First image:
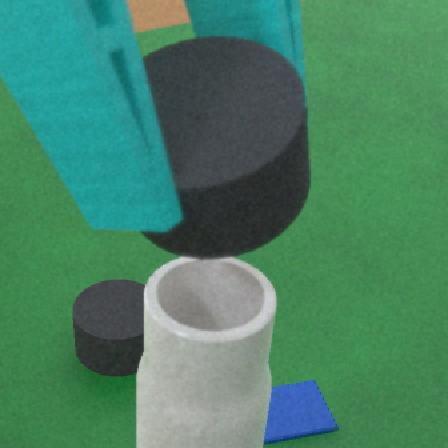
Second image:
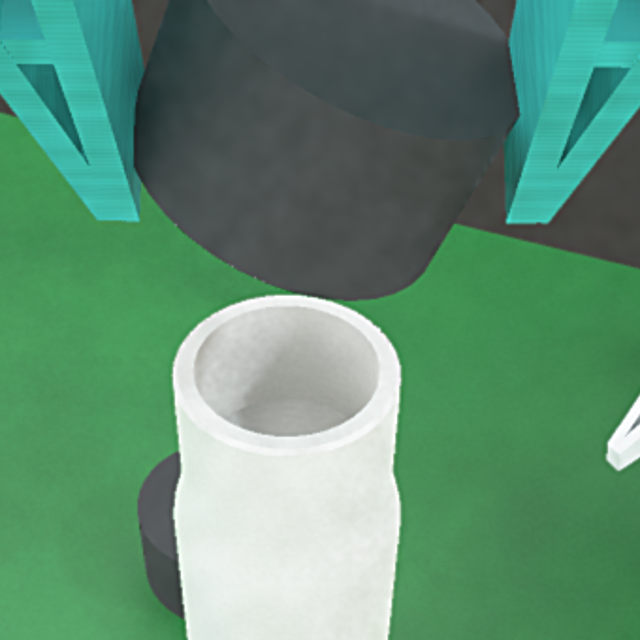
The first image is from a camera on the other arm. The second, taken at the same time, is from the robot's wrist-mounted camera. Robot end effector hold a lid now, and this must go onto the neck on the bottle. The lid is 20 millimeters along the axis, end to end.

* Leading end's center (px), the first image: (217, 183)
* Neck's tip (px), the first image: (210, 293)
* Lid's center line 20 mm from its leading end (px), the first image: (199, 106)
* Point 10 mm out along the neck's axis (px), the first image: (213, 255)
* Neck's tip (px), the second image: (286, 368)
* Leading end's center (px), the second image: (285, 183)
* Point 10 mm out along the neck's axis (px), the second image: (286, 304)
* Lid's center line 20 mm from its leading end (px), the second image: (364, 16)
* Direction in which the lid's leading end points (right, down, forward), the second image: [-0.39, 0.57, 0.73]
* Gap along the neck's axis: 26.9 mm
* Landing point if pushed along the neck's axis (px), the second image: (286, 370)
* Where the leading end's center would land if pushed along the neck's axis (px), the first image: (209, 292)

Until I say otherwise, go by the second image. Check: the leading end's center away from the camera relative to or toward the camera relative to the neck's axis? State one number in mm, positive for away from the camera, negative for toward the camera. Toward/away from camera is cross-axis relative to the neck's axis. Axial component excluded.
-0.4

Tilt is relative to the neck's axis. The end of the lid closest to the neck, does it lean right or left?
It leans left.

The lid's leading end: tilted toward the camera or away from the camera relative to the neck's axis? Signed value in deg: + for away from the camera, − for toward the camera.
0.0

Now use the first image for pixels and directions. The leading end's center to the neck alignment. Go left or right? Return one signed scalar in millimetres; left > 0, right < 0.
-0.3
